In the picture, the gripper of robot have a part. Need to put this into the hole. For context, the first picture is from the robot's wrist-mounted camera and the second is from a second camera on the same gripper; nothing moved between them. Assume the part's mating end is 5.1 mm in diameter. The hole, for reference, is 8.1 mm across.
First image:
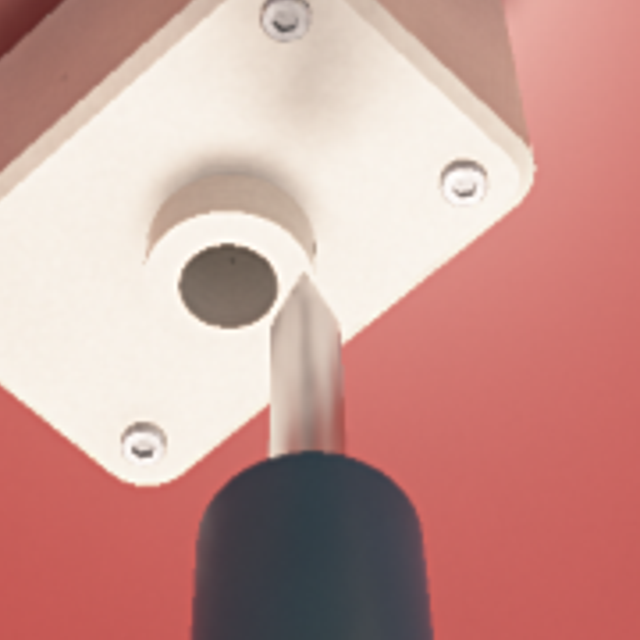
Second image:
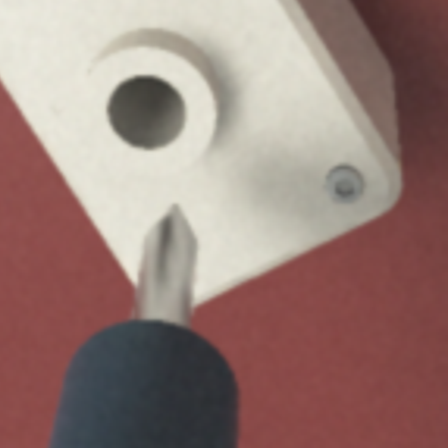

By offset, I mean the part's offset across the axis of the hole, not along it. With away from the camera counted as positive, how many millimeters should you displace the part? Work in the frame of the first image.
5 mm

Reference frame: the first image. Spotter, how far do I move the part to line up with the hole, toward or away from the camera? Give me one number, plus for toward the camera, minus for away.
-5 mm

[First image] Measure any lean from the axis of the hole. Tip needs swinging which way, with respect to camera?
Toward the camera.

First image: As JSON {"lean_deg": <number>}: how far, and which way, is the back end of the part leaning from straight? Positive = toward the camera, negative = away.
{"lean_deg": 3}

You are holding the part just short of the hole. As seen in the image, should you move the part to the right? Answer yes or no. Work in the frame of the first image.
No
